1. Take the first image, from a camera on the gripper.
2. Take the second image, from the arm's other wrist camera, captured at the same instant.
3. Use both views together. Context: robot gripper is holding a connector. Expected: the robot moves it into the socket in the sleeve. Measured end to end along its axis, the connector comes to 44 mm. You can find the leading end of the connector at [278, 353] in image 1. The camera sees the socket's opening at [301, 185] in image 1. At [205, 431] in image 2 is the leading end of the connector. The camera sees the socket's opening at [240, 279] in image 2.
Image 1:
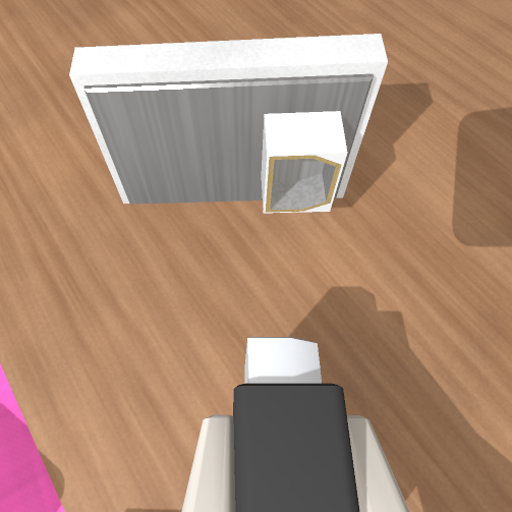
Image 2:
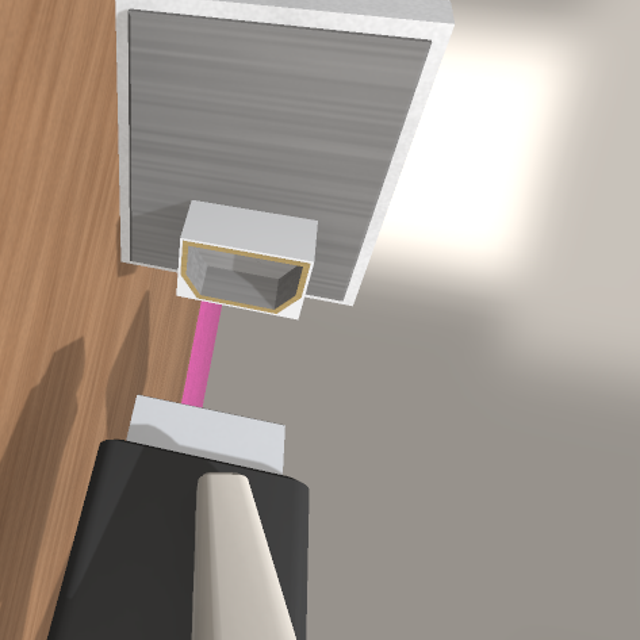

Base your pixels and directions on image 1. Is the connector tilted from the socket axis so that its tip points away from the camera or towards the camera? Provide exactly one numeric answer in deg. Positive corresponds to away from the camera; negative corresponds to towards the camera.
3
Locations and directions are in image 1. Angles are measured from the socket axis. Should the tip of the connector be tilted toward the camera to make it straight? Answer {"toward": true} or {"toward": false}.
{"toward": true}
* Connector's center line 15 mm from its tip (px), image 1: [284, 439]
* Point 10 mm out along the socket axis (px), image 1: [305, 224]
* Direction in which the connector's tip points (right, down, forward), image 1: [0.01, -0.84, 0.55]
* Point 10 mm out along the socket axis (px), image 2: [232, 319]
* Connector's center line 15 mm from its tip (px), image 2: [190, 534]
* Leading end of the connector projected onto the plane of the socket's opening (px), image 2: [241, 251]
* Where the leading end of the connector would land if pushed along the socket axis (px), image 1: [268, 188]
